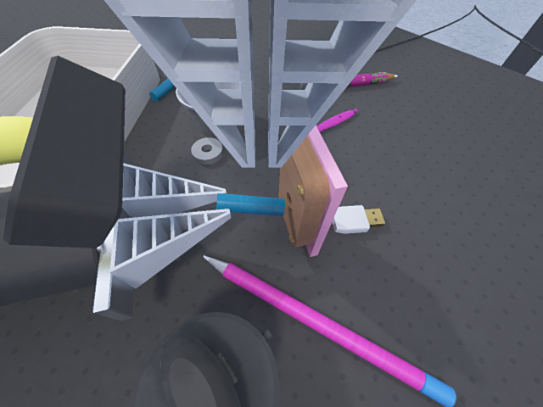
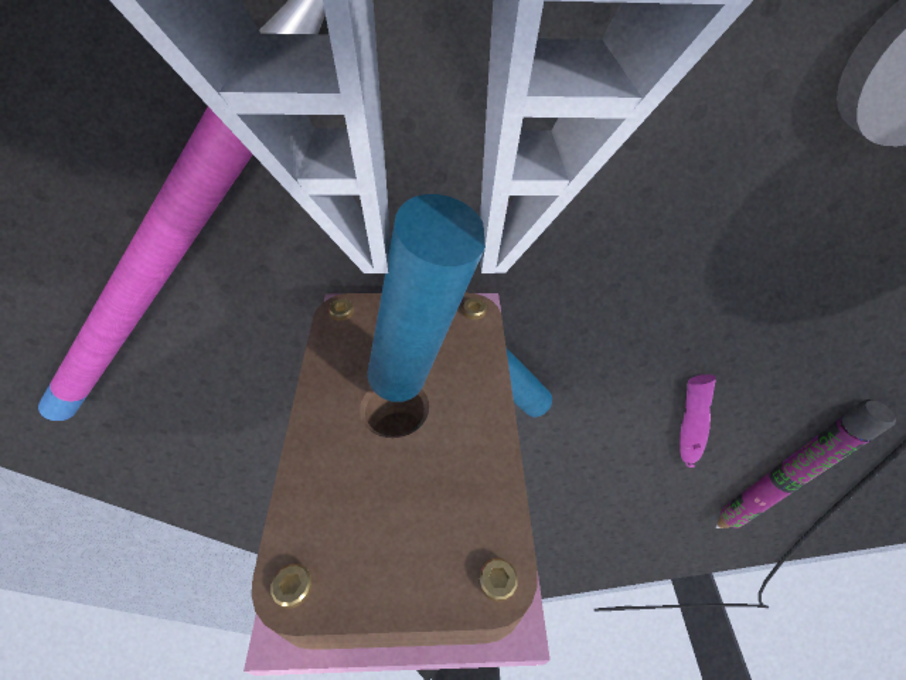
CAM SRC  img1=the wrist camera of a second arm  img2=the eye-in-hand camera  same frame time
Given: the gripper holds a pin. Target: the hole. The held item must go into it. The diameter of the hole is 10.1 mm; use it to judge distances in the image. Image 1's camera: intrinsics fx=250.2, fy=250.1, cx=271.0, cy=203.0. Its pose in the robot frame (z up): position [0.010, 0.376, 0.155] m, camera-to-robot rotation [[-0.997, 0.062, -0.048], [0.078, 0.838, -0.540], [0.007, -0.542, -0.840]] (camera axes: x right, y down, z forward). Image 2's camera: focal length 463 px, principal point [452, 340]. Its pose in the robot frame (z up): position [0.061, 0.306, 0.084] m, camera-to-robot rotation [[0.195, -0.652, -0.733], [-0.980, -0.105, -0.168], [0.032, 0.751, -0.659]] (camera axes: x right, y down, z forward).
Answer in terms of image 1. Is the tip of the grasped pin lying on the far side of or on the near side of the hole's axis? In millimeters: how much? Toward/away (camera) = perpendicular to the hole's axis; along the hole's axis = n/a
3.8 mm to the far side
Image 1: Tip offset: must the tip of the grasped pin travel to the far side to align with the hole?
no
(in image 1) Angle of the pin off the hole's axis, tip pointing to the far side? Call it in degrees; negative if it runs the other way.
+4
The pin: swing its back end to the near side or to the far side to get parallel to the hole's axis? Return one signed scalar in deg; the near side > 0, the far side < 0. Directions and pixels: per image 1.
-4
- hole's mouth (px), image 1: [289, 202]
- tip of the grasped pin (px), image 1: [282, 207]
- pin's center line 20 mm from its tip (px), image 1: [247, 204]
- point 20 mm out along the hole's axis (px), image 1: [254, 210]
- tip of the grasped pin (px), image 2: [396, 374]
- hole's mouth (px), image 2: [394, 407]
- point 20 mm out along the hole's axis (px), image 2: [384, 327]
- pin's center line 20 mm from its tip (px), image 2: [415, 312]
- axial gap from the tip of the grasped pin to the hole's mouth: 3.6 mm
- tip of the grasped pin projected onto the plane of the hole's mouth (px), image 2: [397, 387]
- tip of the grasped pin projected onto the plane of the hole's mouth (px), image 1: [289, 206]
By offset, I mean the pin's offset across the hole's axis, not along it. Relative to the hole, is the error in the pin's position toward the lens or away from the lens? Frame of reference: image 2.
Away from the lens
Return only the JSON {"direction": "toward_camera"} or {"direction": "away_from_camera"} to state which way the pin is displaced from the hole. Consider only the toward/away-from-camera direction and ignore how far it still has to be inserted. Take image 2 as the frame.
{"direction": "away_from_camera"}
